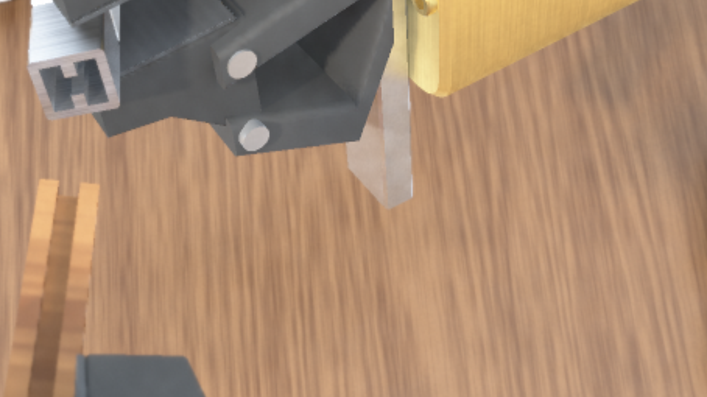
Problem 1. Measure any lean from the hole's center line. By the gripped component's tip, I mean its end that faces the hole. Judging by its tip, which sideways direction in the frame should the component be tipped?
Left
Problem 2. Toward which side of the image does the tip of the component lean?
Right
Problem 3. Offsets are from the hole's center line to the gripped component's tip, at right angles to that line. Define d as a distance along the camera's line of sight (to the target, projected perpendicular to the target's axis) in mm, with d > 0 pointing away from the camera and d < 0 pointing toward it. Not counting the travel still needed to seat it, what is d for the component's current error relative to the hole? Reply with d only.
-2.6
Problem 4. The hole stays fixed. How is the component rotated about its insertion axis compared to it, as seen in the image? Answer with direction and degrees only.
clockwise 17 degrees
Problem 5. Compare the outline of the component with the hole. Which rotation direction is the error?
Clockwise
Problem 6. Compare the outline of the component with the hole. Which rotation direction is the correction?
Counterclockwise
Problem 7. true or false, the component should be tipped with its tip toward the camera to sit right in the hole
true
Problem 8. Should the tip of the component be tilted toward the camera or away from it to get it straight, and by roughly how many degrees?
Toward the camera, 5°
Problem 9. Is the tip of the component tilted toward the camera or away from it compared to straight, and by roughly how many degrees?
Away from the camera, 5°
